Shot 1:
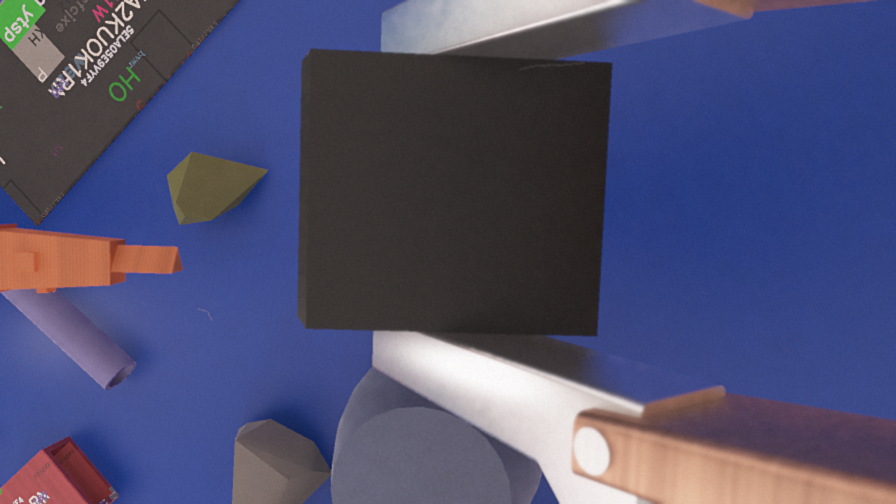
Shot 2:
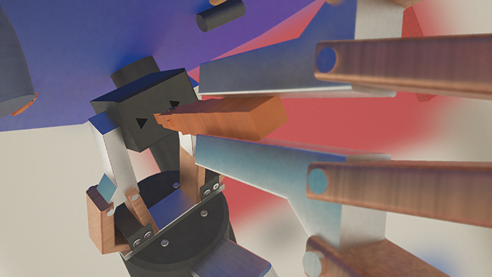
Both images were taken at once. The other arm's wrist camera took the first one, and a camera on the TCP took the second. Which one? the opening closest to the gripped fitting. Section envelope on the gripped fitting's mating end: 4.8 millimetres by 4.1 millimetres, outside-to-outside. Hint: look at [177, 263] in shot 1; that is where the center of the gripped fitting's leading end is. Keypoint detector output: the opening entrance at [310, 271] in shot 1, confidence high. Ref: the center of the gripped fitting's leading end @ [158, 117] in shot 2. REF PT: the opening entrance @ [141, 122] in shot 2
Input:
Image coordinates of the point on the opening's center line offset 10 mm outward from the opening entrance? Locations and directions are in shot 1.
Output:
[247, 269]

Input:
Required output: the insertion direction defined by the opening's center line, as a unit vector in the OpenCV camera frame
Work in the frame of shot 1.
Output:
[1.00, 0.03, 0.05]

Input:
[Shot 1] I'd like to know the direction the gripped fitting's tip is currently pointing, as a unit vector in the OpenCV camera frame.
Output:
[1.00, 0.03, 0.00]

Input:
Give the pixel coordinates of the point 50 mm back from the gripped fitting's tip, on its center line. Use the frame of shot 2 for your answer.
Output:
[223, 116]

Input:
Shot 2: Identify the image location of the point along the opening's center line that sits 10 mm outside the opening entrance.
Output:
[149, 123]

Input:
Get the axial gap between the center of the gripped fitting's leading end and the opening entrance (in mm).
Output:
22.0 mm

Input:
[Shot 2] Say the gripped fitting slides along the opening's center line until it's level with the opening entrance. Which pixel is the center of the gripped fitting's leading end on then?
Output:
[138, 115]

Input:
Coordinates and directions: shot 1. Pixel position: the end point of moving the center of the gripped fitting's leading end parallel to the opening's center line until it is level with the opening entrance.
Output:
[313, 267]

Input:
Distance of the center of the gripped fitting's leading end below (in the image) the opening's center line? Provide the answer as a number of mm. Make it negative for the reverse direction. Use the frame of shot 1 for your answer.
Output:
-0.6

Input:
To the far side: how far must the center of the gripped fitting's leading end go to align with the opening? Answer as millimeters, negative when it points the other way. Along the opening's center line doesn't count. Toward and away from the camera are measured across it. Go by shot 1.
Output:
-3.1

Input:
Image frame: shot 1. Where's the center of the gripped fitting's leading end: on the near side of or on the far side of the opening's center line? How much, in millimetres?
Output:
Far side, 3.1 mm

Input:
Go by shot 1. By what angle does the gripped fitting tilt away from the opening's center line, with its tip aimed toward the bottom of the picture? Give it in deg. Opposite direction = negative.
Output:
0.0

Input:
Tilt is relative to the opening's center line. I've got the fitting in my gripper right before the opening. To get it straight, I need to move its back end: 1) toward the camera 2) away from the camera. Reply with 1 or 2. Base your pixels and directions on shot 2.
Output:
2
